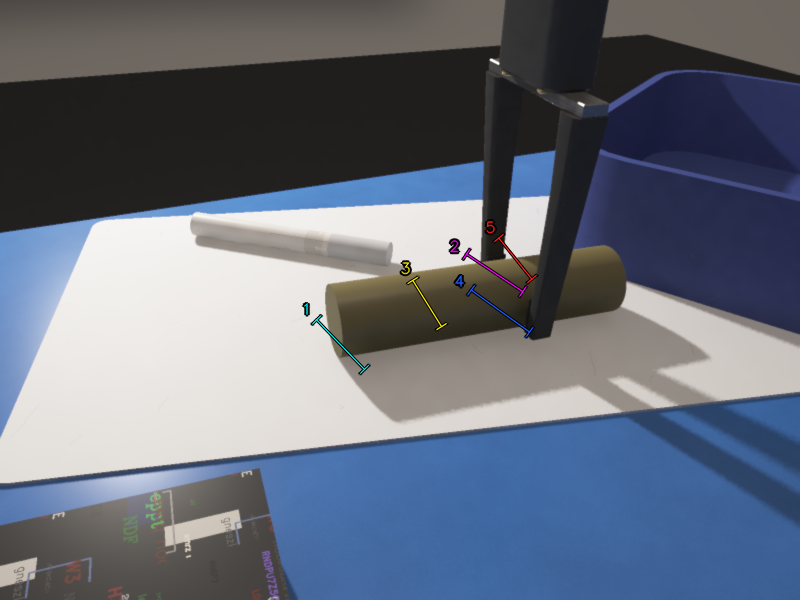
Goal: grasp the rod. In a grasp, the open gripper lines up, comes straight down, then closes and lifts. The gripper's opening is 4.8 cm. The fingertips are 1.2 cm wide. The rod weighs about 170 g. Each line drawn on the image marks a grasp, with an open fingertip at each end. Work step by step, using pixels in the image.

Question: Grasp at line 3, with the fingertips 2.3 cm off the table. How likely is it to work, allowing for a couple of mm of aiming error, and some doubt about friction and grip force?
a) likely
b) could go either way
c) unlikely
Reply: Open fingertips: (412, 280) and (441, 326)
Way in: clear.
The fingers overlap it by 1.6 cm from their tips.
Width at the pads: 3.8 cm
Once gripped, the pads press on it about 15° from head-on.
Weight: about 170 g
Center of mass: (478, 298), 3.1 cm horizontally from the middle of where it's gripped
The pads can hold that.
Answer: a
